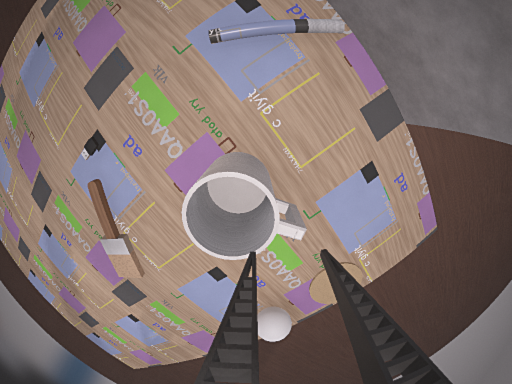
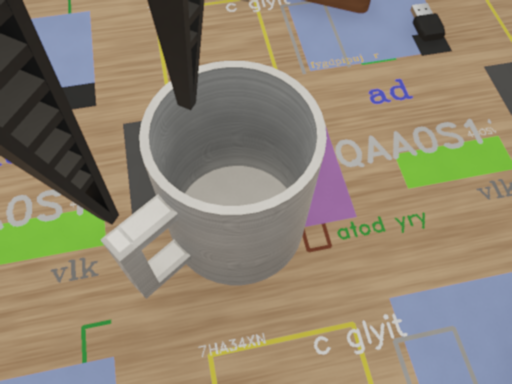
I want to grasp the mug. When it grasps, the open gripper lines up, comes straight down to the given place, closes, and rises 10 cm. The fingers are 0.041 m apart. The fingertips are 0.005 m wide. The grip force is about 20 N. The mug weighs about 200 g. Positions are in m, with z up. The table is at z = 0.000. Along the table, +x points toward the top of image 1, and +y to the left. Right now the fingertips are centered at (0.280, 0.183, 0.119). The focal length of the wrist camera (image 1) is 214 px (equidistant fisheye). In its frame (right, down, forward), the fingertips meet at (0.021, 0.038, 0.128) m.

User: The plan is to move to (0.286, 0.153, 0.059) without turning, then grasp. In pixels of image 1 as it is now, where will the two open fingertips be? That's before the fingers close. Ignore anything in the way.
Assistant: (289, 206) and (334, 206)

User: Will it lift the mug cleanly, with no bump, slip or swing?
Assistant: No
